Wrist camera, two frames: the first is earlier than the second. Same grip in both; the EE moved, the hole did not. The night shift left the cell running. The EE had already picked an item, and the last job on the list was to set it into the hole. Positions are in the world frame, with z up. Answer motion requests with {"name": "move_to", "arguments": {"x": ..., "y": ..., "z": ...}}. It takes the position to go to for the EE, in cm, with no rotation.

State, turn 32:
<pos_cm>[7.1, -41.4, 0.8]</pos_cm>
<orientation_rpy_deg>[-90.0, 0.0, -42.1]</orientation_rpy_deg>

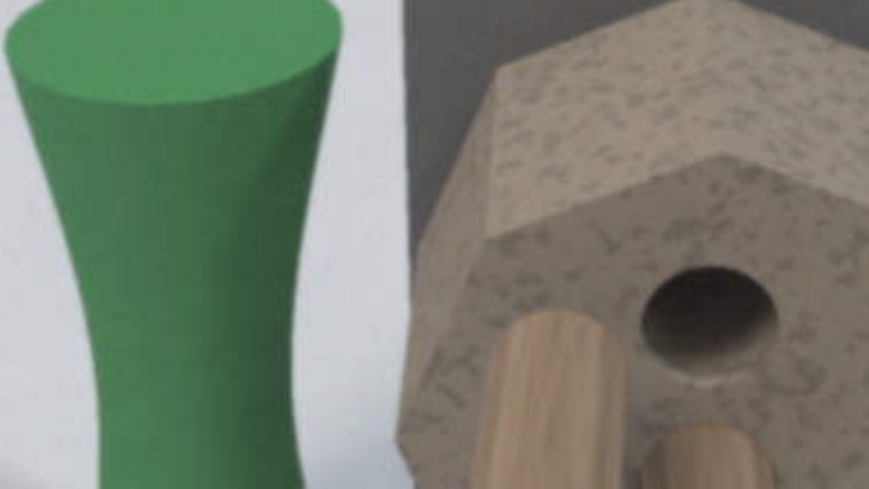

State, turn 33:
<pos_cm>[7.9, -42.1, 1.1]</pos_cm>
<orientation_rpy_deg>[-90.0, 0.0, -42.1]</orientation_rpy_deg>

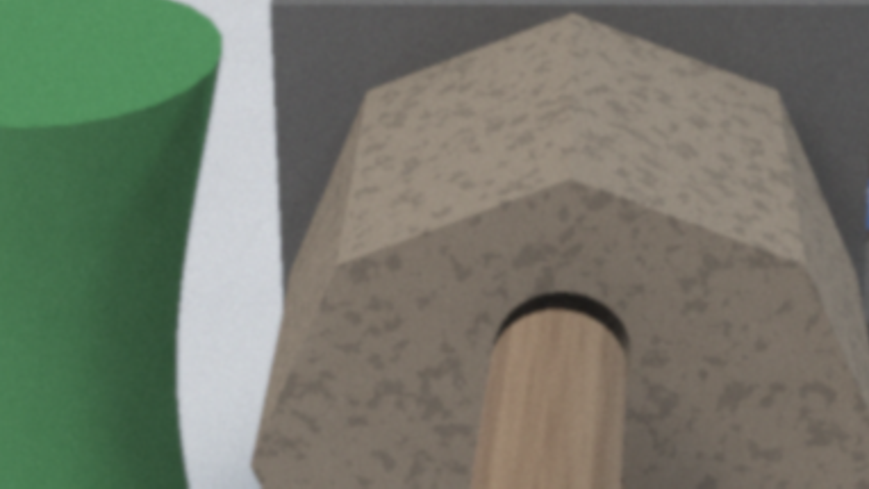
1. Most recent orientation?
[-90.0, 0.0, -42.1]
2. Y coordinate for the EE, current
-42.1
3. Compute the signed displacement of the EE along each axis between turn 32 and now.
[0.8, -0.7, 0.3]
